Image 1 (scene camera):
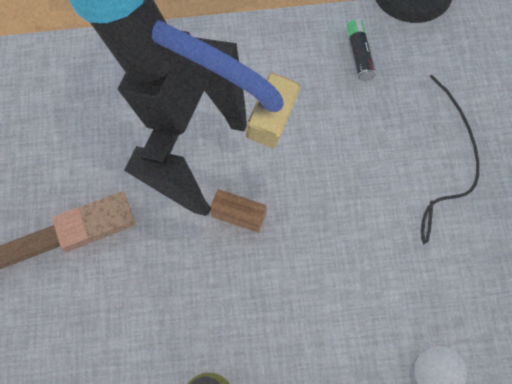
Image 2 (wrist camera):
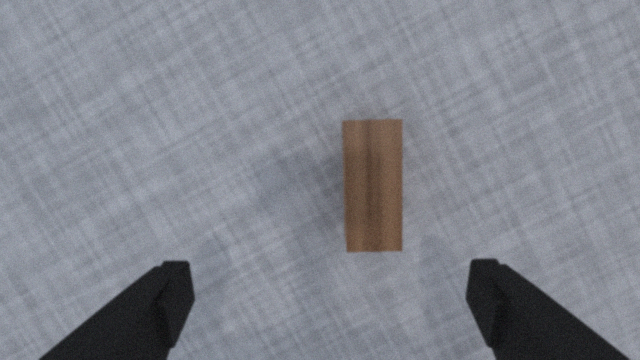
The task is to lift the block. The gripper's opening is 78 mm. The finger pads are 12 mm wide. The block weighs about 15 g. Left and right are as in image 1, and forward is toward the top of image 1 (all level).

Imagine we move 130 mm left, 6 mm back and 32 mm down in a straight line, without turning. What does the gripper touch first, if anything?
Nothing
